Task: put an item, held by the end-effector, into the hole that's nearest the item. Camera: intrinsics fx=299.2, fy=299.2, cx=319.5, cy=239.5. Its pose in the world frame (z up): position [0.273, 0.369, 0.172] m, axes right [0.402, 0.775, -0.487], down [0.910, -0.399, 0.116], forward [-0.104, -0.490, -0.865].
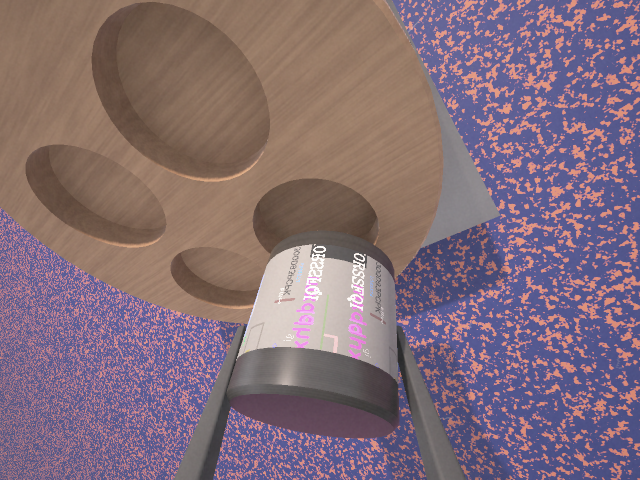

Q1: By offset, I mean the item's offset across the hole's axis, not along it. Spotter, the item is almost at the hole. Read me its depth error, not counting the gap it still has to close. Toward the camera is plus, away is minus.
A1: -12.4 mm
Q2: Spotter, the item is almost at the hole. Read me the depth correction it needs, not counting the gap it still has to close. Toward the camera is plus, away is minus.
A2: +12.4 mm
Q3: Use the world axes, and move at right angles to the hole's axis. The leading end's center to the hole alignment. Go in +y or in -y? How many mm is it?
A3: +y, 1.4 mm
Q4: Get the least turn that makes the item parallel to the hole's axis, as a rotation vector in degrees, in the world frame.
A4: [-3, 0, 3]
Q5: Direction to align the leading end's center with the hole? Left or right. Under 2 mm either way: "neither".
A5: left
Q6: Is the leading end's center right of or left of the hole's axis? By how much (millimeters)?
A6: right, 9.3 mm
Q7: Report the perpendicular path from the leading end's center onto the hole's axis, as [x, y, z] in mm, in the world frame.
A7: [-11.2, 1.4, 10.6]
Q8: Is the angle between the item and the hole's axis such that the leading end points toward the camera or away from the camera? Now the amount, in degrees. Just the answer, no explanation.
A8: toward, 3.1°
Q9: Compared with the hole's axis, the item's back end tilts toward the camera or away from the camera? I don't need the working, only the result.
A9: away
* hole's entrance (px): (315, 231)
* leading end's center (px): (330, 270)
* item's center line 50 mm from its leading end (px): (315, 377)
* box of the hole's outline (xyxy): [252, 178, 378, 271]
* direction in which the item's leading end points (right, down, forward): [0.14, -0.74, 0.66]
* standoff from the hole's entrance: 13.5 mm
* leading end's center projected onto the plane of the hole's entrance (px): (331, 250)
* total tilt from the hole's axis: 4.5°
